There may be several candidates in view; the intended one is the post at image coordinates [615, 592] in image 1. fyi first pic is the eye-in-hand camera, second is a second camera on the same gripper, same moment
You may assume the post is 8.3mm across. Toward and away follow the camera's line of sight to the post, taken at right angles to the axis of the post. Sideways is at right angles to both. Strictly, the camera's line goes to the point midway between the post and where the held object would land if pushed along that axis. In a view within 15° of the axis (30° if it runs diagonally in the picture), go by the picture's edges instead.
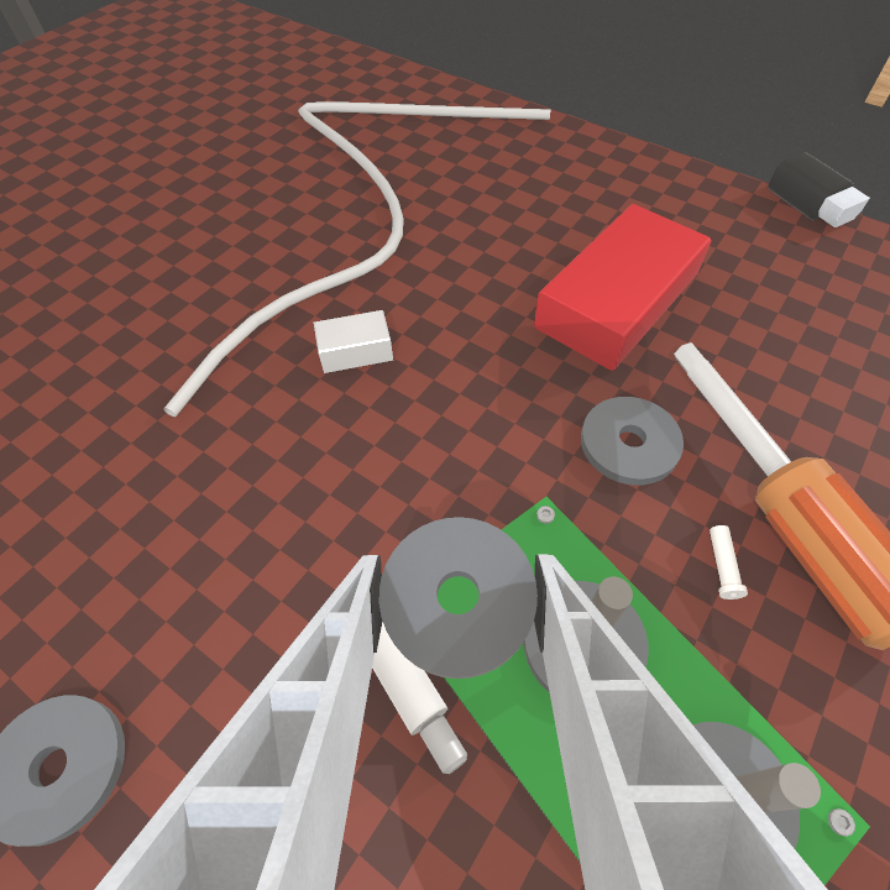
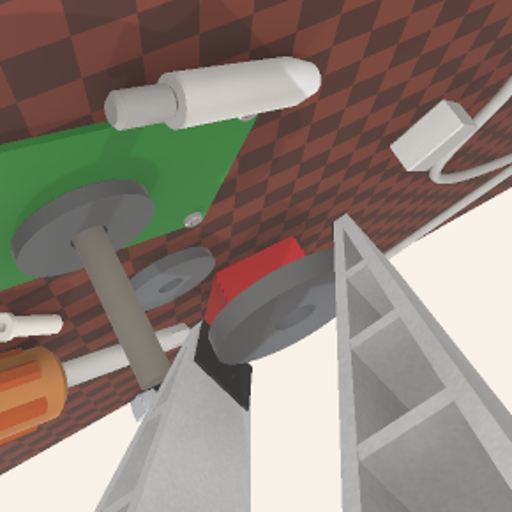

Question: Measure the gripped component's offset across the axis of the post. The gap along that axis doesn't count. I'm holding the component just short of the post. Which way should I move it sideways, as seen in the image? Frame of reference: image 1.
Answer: Right.
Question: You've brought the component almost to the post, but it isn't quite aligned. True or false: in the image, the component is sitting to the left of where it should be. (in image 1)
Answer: True
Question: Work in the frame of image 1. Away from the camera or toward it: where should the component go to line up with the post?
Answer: Away from it
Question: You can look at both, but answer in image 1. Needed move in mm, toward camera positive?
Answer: -15 mm
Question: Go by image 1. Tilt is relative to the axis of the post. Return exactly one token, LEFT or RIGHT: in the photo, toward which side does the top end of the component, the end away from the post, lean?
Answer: RIGHT
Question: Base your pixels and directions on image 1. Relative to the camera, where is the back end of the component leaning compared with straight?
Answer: Toward the camera
